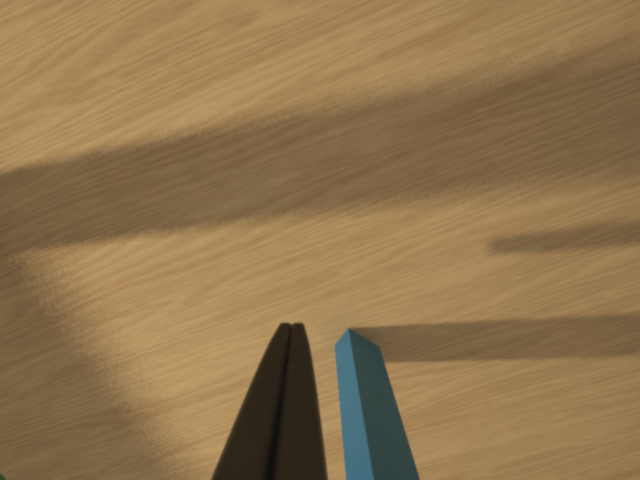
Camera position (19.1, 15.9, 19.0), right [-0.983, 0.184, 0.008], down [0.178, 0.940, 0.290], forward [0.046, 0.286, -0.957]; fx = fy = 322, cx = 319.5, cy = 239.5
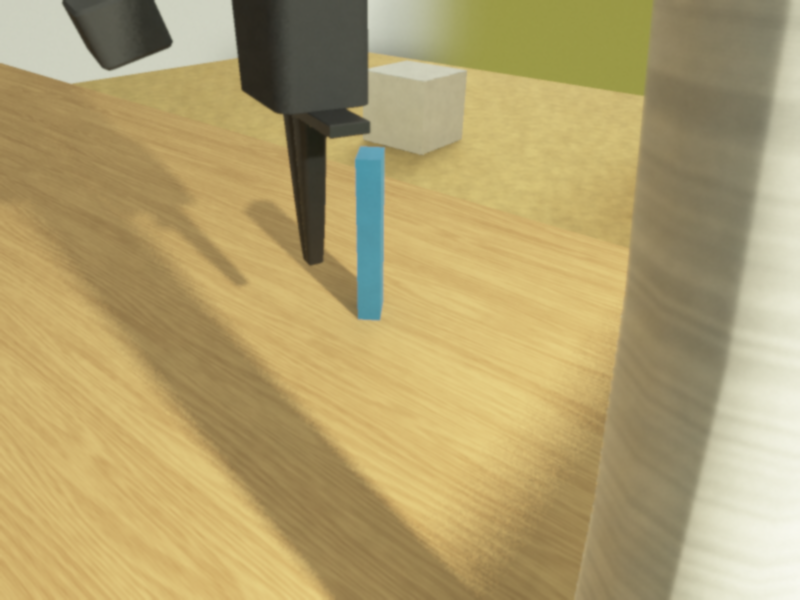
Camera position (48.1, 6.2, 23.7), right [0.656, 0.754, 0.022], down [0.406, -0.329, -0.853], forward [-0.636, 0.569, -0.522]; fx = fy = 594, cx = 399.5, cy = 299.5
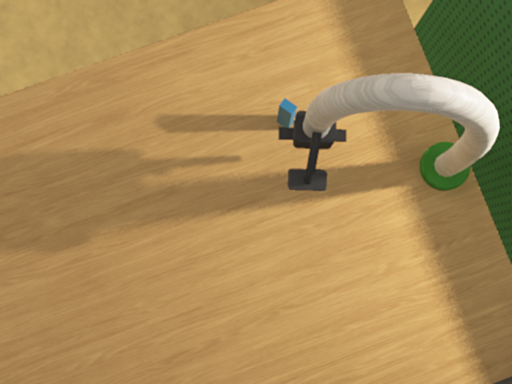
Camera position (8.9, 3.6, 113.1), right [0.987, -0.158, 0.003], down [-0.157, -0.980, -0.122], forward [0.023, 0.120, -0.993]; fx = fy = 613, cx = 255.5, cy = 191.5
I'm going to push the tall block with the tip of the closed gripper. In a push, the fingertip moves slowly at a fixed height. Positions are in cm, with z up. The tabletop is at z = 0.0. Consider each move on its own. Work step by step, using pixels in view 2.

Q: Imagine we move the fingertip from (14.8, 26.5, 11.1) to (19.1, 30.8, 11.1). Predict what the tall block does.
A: Center of mass: (370, 237)
Path: (295, 157) to (388, 161)
The push is 11.1 cm up, and the edge of the base is 0.9 cm past the center of mass.
Tipping takes table friction over about 0.1, and most tables have more.
Answer: It starts to tip over.

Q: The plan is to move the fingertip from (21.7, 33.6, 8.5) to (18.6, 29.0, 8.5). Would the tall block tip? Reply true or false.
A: Center of mass: (370, 237)
Path: (443, 200) to (362, 202)
The push is 8.5 cm up, and the edge of the base is 0.8 cm past the center of mass.
Tipping takes table friction over about 0.1, and most tables have more.
Answer: true
